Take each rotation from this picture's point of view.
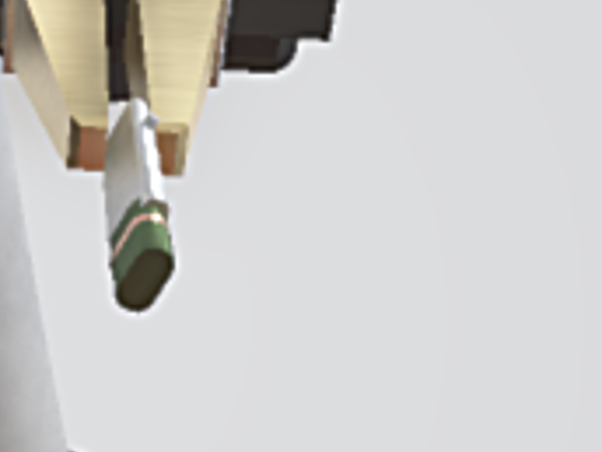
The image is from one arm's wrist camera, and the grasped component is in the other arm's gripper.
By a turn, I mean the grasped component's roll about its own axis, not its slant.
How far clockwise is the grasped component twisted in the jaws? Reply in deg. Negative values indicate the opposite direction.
24
